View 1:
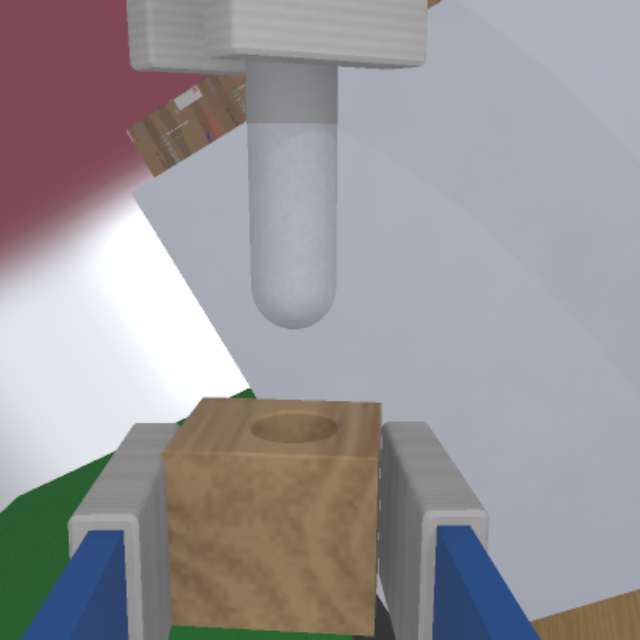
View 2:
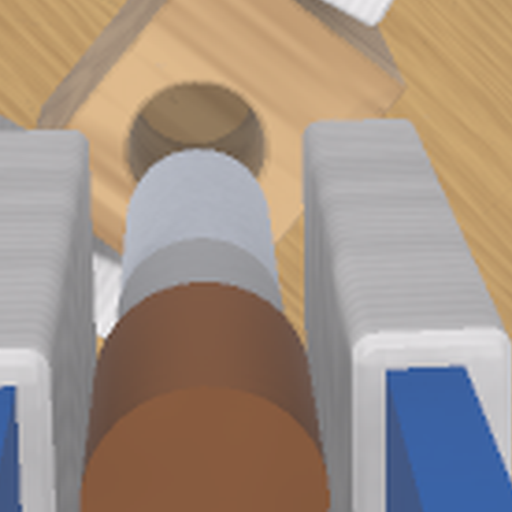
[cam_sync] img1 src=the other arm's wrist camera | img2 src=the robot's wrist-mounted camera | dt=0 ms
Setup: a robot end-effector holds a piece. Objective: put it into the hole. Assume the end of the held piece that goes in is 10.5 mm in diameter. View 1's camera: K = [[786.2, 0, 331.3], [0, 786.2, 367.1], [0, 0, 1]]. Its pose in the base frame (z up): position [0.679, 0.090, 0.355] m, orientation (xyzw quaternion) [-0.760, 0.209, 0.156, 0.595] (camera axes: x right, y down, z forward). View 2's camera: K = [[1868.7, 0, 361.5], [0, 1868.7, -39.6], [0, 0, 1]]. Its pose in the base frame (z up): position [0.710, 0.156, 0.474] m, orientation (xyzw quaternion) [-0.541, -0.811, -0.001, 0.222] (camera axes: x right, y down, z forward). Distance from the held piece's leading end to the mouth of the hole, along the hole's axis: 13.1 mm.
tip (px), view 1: (294, 327)
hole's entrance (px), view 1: (295, 425)
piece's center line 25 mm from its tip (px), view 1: (292, 117)
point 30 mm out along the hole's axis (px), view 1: (292, 188)
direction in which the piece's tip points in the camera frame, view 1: [0.00, 0.96, 0.28]
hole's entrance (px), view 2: (196, 150)
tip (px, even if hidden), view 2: (197, 199)
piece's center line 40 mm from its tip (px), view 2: (203, 422)
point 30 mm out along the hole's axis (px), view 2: (199, 276)
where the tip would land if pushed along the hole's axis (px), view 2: (196, 150)
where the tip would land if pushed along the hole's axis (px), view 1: (295, 425)
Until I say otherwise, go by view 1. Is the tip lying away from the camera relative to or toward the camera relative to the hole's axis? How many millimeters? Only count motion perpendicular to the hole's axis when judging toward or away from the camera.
0.0 mm
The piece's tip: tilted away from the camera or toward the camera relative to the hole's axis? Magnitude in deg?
0.0°
